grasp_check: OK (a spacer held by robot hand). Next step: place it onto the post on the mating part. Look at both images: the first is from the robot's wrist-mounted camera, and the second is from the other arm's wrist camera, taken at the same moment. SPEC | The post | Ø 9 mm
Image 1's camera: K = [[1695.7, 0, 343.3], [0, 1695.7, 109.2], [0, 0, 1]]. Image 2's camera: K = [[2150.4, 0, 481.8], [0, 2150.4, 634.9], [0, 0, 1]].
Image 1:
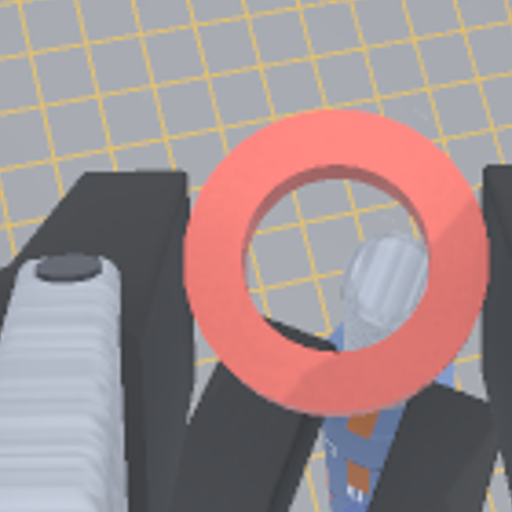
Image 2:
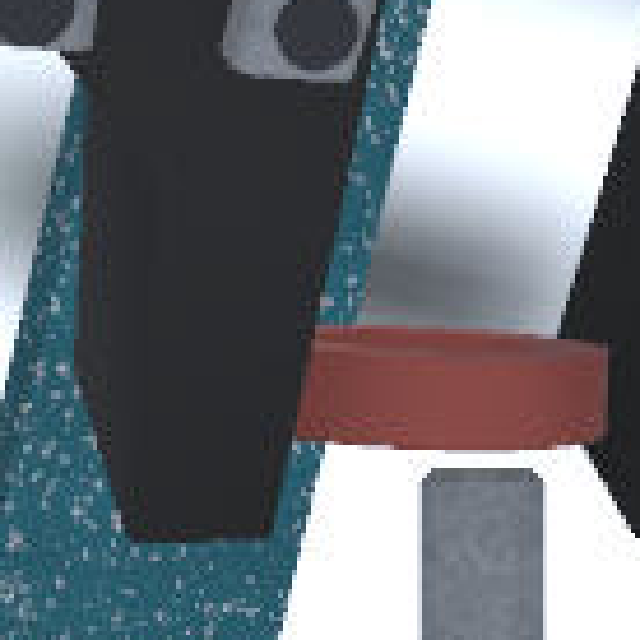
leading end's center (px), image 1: [337, 268]
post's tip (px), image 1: [391, 276]
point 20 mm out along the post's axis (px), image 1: [396, 201]
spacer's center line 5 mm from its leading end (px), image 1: [336, 259]
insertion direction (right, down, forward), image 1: [0.01, 0.39, 0.92]
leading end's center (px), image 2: [418, 426]
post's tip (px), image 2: [482, 467]
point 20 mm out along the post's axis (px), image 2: [482, 182]
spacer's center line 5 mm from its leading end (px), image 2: [421, 354]
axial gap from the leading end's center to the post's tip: 3 mm
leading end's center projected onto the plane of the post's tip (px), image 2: [418, 467]
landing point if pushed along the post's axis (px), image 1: [337, 277]

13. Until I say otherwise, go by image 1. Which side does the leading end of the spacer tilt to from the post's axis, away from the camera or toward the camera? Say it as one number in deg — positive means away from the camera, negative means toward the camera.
8.5

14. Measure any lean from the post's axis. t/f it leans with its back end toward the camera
true

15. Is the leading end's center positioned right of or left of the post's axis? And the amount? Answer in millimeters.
left, 5 mm

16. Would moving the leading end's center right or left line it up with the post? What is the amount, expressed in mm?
right, 5 mm

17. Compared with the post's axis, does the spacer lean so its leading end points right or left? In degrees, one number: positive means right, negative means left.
0.2

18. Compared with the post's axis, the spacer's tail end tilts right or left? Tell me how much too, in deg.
left, 0.2 degrees

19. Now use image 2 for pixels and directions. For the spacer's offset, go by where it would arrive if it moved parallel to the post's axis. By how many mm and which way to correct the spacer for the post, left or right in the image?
5 mm right

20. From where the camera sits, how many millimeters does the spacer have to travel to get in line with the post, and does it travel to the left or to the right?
5 mm, to the right
